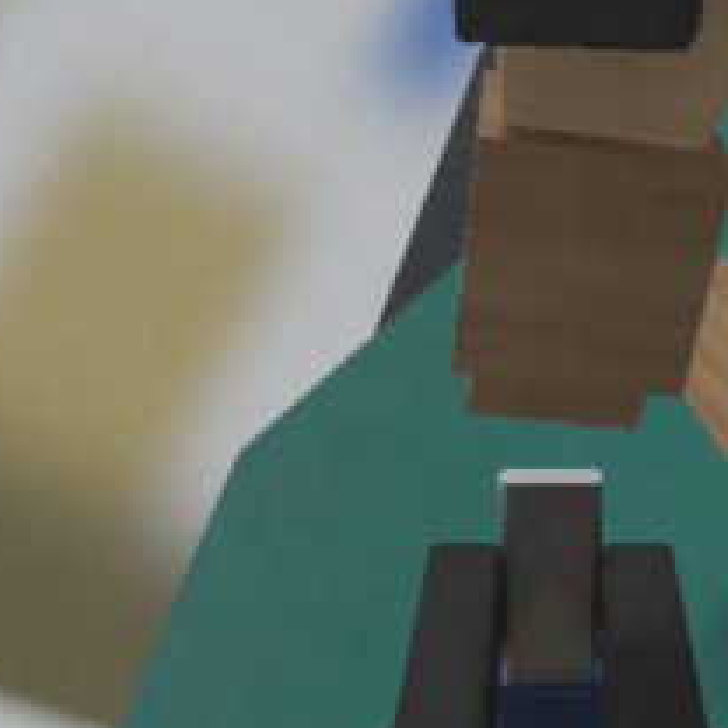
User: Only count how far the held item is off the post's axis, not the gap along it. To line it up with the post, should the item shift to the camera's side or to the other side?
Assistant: the other side
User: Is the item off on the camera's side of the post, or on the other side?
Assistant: the camera's side
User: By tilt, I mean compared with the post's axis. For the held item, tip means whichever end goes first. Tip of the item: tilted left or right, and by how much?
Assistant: Left by 8°
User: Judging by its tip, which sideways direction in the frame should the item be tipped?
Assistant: Right
